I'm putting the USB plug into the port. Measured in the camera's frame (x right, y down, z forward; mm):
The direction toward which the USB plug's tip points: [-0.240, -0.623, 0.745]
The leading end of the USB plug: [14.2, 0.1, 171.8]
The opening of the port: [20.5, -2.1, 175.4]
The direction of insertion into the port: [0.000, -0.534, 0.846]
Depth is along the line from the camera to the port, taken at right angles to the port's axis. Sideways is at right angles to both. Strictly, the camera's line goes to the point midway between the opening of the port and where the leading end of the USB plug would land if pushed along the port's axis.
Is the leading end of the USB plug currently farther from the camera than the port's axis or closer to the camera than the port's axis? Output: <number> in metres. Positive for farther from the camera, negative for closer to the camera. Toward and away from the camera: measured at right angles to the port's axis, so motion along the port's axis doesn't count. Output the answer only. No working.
-0.0013
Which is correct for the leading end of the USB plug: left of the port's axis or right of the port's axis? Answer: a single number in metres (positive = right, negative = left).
-0.0062
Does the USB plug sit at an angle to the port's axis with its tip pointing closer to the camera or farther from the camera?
Closer
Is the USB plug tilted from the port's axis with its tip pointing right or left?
Left
